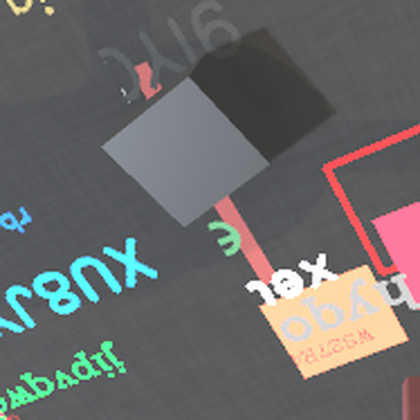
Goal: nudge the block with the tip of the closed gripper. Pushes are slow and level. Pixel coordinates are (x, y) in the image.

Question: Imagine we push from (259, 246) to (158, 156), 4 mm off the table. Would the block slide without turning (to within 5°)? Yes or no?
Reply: No
